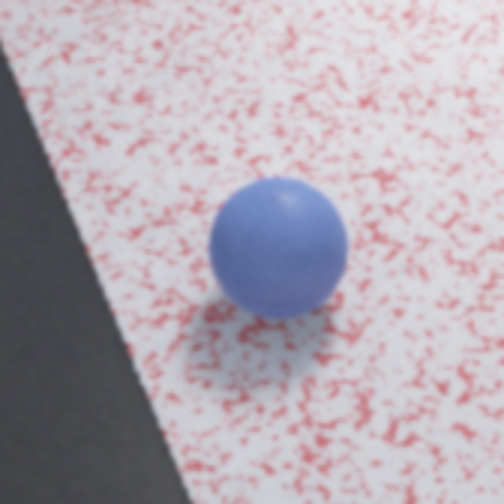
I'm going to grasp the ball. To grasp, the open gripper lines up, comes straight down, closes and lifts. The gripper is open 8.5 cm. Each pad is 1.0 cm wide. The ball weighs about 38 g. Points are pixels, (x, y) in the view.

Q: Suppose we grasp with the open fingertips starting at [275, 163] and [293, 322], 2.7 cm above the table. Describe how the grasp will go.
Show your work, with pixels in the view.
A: Way in: clear.
The fingers overlap it by 2.3 cm from their tips.
Width at the pads: 4.9 cm
Once gripped, the pads press on it about 10° from head-on.
Weight: about 38 g
Center of mass: [278, 248], 0.2 cm horizontally from the middle of where it's gripped
The pads can hold that.
Answer: It's held firmly, and lifts cleanly.
